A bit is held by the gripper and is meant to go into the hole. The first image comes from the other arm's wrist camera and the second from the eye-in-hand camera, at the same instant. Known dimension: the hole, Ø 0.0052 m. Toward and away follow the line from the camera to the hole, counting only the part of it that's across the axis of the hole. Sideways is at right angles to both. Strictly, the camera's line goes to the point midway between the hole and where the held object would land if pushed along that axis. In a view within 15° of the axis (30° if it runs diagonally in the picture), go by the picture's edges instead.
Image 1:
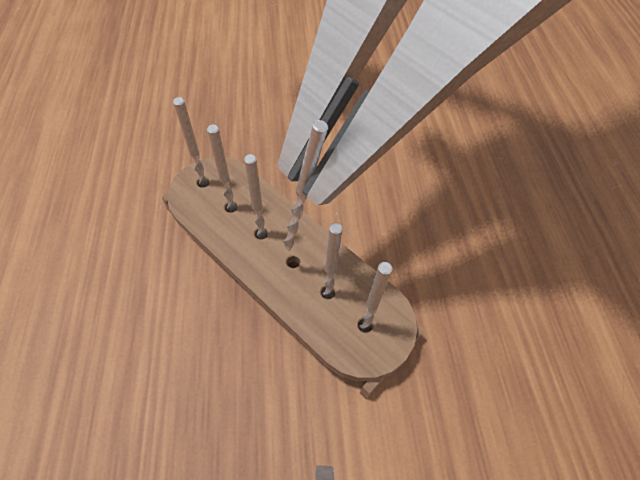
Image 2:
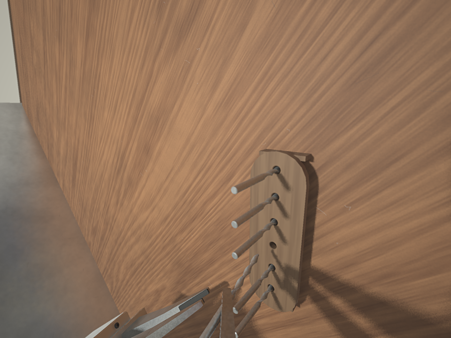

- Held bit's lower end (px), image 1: (287, 246)
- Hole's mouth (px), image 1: (293, 261)
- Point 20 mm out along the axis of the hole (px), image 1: (292, 233)
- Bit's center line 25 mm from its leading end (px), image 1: (298, 204)
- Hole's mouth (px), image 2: (272, 245)
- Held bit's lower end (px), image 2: (257, 255)
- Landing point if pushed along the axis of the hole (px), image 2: (269, 244)
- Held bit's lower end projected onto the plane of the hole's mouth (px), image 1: (288, 266)

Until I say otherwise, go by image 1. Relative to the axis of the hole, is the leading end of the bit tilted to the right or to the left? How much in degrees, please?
9 degrees left

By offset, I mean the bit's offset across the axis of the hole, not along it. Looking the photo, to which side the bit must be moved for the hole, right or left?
Right

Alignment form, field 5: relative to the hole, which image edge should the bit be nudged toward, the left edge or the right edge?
Right edge

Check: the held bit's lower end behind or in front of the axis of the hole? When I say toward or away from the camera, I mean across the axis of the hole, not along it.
In front

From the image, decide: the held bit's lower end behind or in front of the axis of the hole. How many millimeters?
2.1 mm in front

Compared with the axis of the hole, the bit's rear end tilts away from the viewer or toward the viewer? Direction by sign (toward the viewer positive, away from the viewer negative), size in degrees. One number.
1
